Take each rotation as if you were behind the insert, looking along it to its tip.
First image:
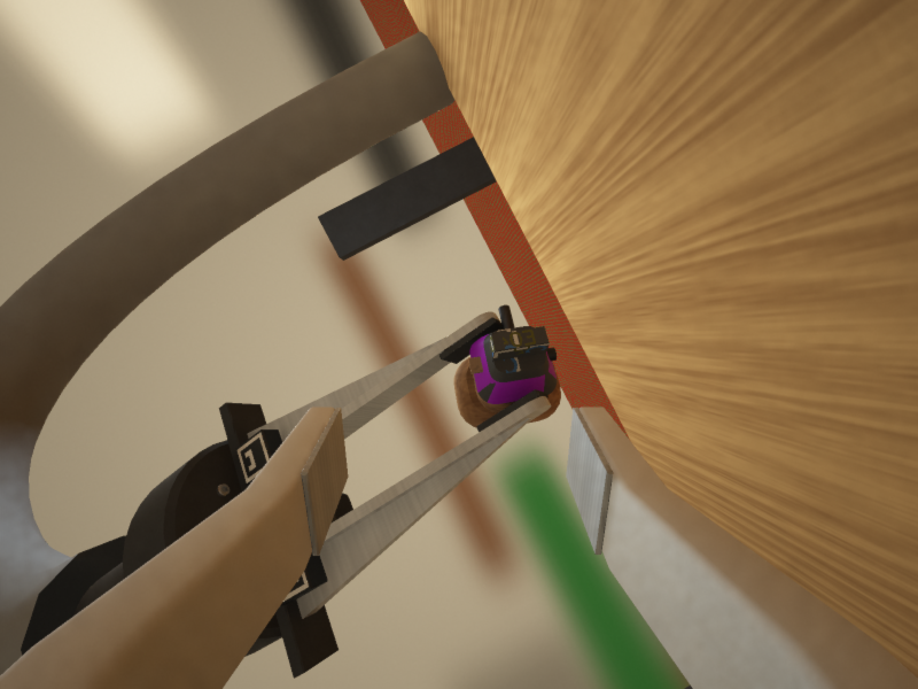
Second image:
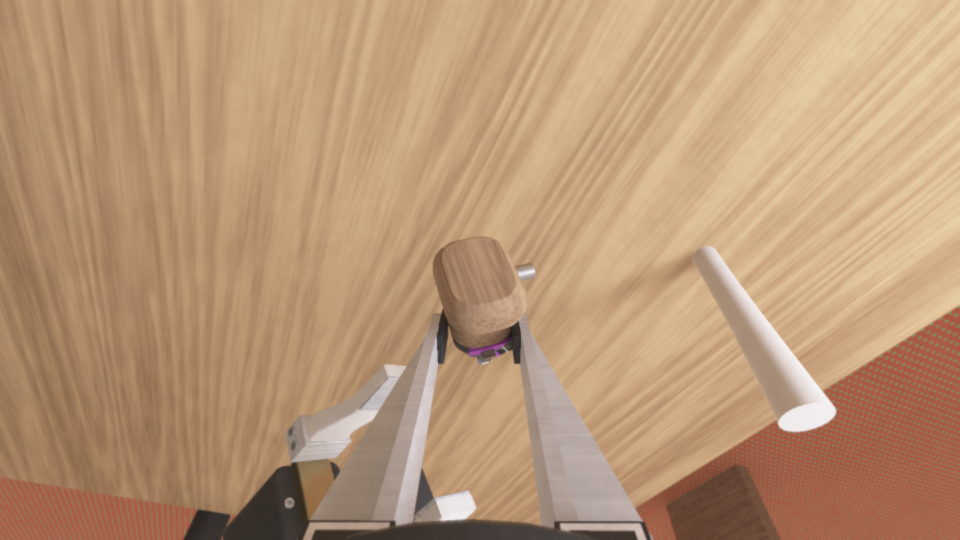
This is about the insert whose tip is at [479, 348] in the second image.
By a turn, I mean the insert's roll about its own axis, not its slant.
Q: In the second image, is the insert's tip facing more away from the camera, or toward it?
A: away
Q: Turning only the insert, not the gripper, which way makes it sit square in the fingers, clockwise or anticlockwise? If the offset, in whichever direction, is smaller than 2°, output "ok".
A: clockwise
